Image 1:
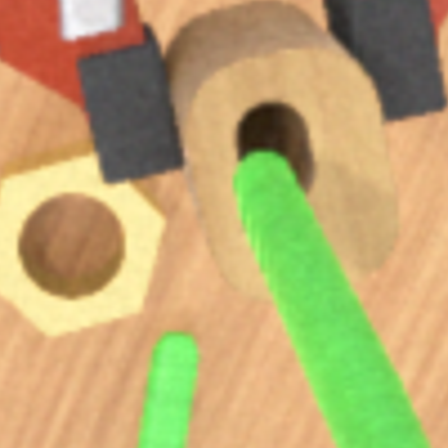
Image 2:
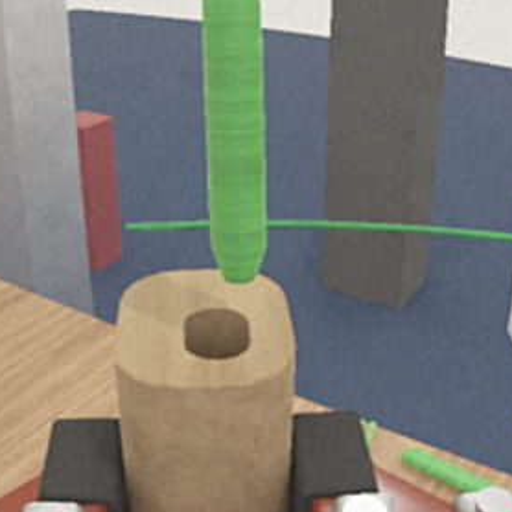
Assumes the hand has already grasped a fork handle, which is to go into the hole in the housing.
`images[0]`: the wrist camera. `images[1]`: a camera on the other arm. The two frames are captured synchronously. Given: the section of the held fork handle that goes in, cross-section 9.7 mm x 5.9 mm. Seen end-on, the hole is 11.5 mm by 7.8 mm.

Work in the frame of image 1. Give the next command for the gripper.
Swing the fork handle's tail end 6° toward the top of the picture, pivoting on its leading end. Shift the fork handle 0.0024 m right and 0.0015 m toward the top of the picture. Then push it straight in.
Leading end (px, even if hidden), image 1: (260, 185)
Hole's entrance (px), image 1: (275, 154)
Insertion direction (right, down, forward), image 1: [-0.28, -0.28, 0.92]
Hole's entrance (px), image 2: (216, 332)
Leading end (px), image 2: (238, 274)
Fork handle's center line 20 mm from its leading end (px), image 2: (233, 98)
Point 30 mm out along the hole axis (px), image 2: (212, 77)
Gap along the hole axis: 0.0069 m
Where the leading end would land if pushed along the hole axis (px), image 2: (238, 326)
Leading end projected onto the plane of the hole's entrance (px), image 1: (253, 170)
